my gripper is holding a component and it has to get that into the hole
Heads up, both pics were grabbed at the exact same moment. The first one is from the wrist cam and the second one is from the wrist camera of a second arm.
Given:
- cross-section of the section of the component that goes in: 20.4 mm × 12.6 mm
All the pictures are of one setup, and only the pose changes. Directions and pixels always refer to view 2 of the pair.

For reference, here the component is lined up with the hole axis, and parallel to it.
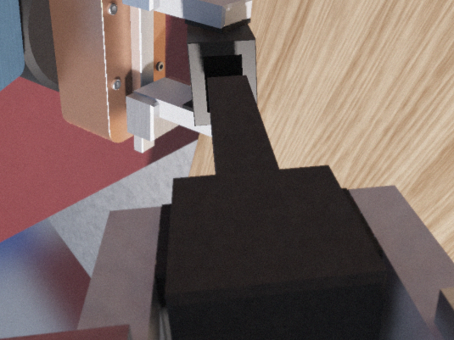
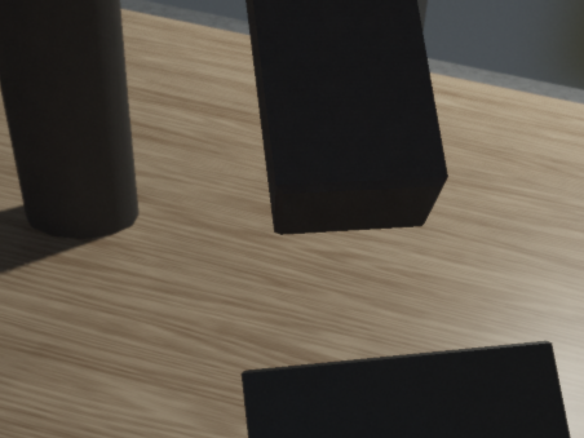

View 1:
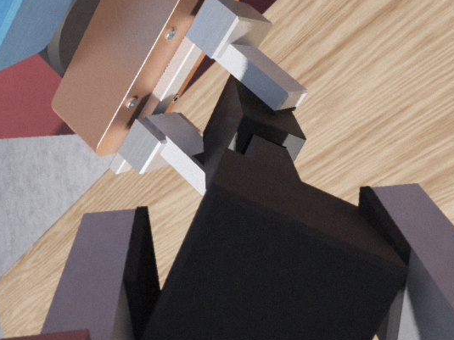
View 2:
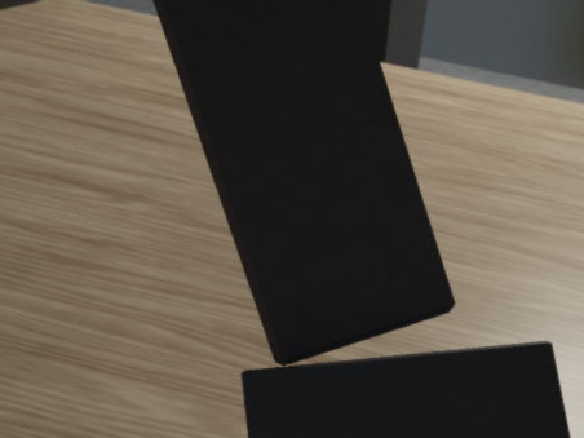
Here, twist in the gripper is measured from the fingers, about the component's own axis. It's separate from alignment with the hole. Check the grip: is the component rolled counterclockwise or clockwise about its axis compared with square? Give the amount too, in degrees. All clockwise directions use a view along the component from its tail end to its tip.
28 degrees clockwise
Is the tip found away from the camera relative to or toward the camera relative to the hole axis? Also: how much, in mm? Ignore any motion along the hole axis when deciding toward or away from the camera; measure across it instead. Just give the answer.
1 mm toward
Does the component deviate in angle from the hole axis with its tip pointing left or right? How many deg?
10 degrees right
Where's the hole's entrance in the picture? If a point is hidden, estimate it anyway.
(383, 381)
